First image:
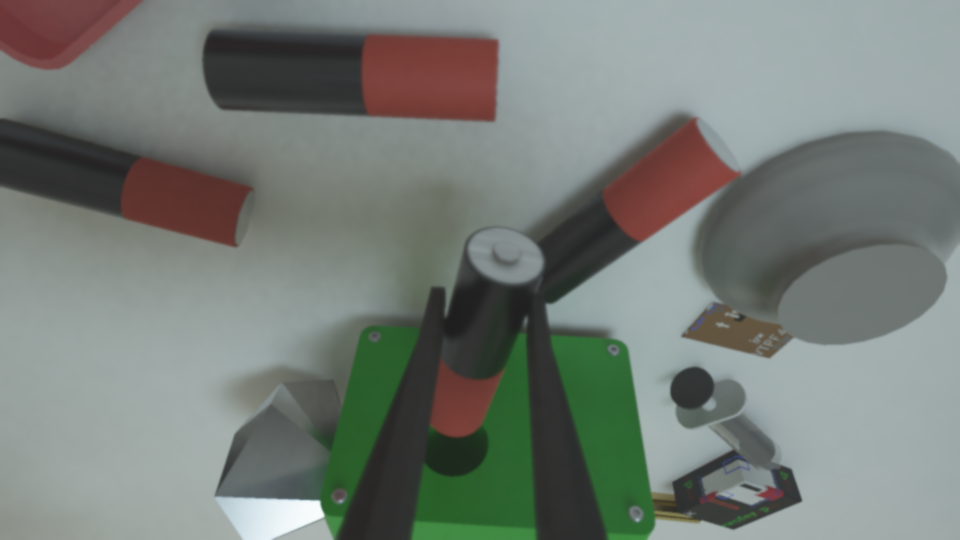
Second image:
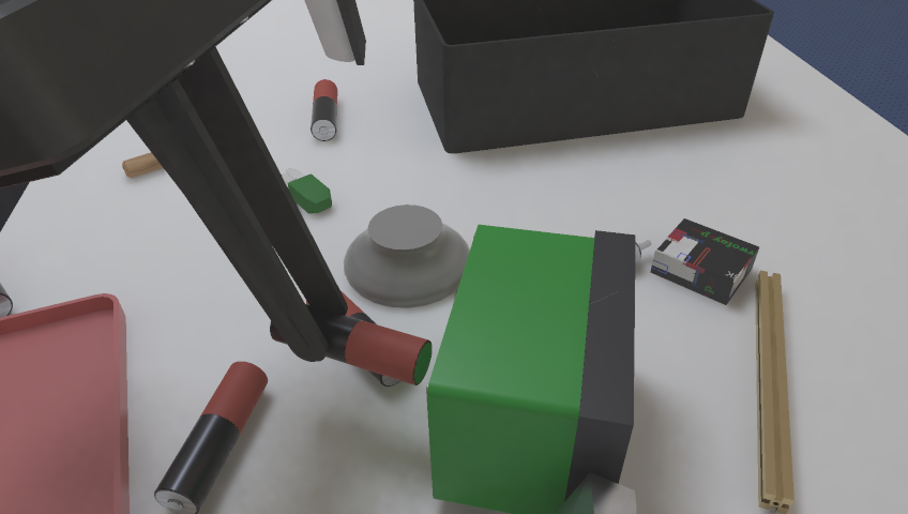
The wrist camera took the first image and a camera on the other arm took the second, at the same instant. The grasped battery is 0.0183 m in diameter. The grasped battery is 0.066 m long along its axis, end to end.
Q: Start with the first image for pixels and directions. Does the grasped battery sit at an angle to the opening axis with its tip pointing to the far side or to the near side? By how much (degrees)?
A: 1° to the far side
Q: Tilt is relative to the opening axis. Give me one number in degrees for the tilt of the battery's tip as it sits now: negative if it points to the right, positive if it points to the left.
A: +10°
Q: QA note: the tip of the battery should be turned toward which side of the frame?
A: Right
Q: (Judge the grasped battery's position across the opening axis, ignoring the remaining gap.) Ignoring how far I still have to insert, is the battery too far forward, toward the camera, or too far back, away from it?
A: It's too far back.
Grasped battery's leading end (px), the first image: (454, 408)
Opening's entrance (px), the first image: (453, 443)
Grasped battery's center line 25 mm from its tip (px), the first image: (470, 360)
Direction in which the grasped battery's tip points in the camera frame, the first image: [-0.20, 0.68, 0.71]
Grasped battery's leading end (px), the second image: (423, 362)
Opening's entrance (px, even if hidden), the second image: (451, 358)
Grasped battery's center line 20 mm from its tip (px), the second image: (377, 349)
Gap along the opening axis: 11.2 mm
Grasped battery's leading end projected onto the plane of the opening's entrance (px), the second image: (451, 367)
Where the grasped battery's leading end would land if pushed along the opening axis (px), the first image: (454, 427)
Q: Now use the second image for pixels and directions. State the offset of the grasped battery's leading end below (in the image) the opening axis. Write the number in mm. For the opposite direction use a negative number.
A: 3.4
